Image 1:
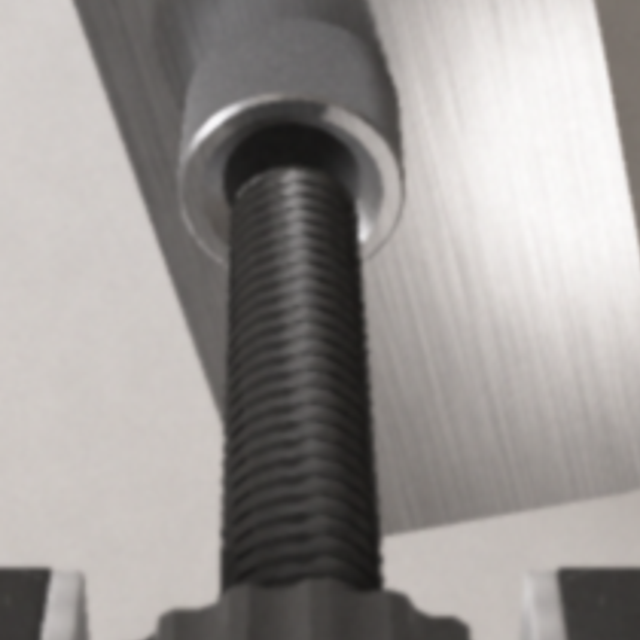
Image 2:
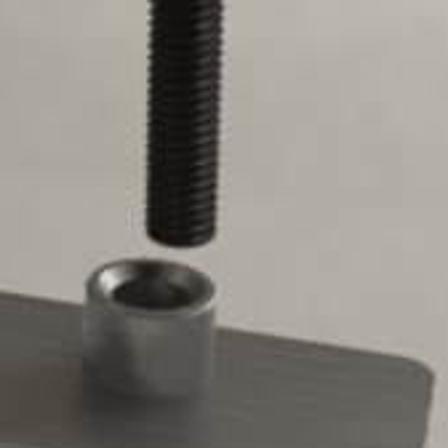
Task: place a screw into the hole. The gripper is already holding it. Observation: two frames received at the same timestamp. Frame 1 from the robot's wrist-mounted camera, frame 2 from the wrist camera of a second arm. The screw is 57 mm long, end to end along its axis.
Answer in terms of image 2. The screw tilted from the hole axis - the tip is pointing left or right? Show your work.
Tip at (180, 234)
30 mm back along its center line: (185, 26)
If it were straight, that would be at (196, 27)
The difference has a component of 10.6 px left
At about 7.78 px/mm, that's 10.6 / 7.78 = 1.4 mm
Its rear end leans asin(1.4 / 30) = 3° that way, so its tip points right
Answer: right
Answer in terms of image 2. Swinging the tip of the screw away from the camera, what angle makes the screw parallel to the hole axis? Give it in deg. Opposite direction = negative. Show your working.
If it were straight, the screw would be seen about 65° from end-on
It's seen about 65° from end-on
Its rear end leans 65 - 65 = 0°
Answer: 0
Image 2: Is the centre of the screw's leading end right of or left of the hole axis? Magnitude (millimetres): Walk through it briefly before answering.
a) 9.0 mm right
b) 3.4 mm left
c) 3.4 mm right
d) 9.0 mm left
Tip at (180, 234), hole at (151, 285)
Gap along the axis ≈ 9.0 mm
Pushed straight in, it lands at (175, 293)
Its miss has a component of 24.7 px right
Scale that way ≈ 7.3 px/mm
Offset = 24.7 / 7.3 = 3.4 mm
Answer: c
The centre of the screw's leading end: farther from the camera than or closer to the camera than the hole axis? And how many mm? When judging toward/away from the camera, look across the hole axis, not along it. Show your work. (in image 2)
Image 2: tip at (180, 234), hole at (151, 285)
Image 1: tip at (294, 217), hole at (291, 193)
Let g be the gap along the axis, d the offset away from image 2's camera, and s the offset to the right in image 2
s ≈ 3.4 mm
In image 2 it looks 7.3 mm out along the axis: 0.89 g + 0.45 d = 7.3
In image 1 it looks 0.2 mm across the axis (right is positive): -0.91 d - 0.41 s = 0.2
Solving: g = 9.1 mm, d = -1.8 mm
Answer: 1.8 mm closer
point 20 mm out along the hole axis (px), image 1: (290, 346)
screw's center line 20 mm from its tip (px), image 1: (297, 394)
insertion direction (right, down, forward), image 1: [0.00, -0.55, 0.83]
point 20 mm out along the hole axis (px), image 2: (161, 154)
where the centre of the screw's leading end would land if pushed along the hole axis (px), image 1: (295, 153)
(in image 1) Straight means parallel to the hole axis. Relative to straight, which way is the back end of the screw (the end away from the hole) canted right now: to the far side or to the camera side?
Far side
